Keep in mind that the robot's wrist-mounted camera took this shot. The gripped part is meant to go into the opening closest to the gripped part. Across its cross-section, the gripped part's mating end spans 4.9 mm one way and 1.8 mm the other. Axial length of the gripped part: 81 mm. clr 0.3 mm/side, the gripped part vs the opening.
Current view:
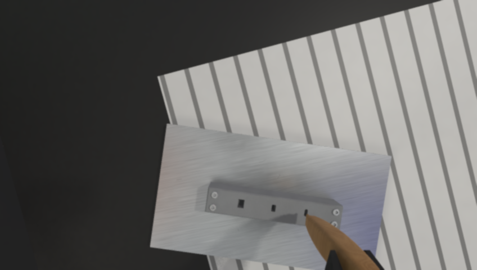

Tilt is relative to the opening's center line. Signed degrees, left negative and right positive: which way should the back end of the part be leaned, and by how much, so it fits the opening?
-4°
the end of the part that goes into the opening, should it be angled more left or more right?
right
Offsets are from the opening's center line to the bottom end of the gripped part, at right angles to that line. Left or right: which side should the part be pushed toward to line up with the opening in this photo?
right
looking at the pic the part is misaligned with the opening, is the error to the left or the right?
to the left
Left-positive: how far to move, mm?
-2.0 mm
